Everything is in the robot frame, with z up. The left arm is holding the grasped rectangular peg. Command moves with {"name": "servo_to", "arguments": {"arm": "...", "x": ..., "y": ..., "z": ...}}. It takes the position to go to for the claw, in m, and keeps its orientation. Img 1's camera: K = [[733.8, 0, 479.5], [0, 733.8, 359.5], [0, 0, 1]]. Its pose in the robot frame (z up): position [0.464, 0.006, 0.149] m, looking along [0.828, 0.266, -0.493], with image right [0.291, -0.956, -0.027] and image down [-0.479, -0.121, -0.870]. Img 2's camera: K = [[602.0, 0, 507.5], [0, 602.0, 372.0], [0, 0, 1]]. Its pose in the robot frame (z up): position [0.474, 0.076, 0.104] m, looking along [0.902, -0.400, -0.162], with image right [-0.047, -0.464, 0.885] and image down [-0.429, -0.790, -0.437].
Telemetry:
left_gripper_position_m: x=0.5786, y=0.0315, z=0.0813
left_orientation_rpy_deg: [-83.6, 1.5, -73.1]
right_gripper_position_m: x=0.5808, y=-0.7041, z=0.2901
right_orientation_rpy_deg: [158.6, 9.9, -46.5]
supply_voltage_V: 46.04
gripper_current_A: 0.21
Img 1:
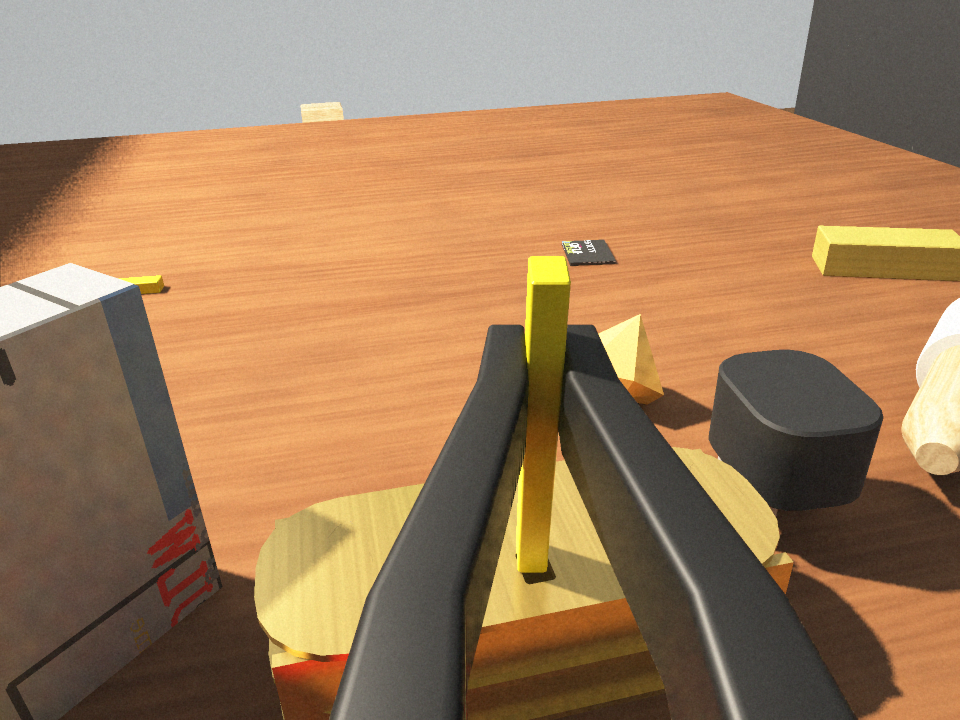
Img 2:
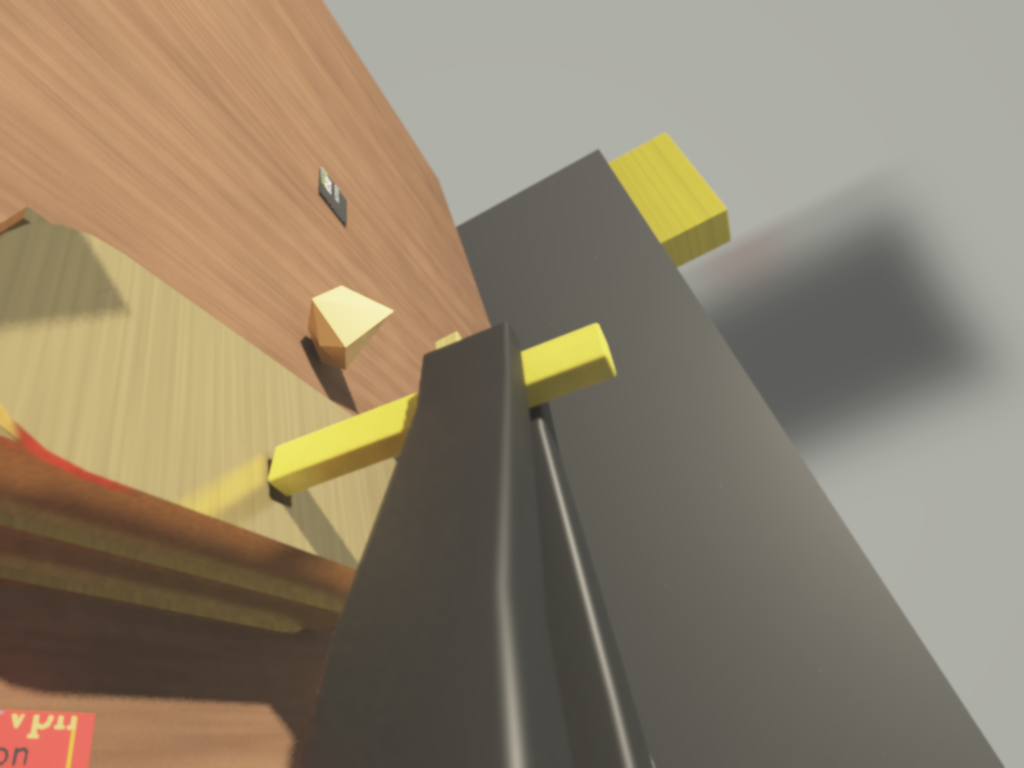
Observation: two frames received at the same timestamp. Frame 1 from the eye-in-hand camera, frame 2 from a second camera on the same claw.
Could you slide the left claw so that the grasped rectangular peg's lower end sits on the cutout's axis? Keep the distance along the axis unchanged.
{"name": "servo_to", "arguments": {"arm": "left", "x": 0.5767, "y": 0.0302, "z": 0.0813}}
